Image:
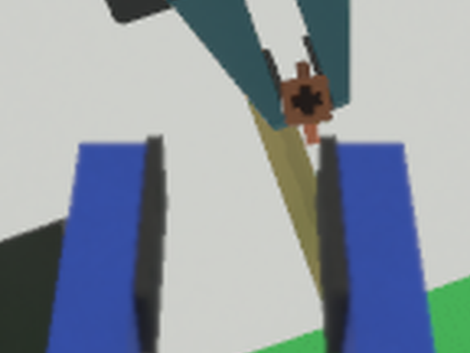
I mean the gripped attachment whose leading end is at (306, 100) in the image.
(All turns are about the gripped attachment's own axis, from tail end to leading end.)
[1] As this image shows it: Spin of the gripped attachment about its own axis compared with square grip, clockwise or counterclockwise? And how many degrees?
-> 13° clockwise
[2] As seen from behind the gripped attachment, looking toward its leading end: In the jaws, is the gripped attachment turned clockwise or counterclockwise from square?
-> Counterclockwise
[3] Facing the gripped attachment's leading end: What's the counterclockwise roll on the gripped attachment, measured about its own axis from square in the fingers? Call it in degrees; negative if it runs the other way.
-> -13
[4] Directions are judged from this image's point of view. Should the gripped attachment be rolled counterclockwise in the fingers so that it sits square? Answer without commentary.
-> Yes
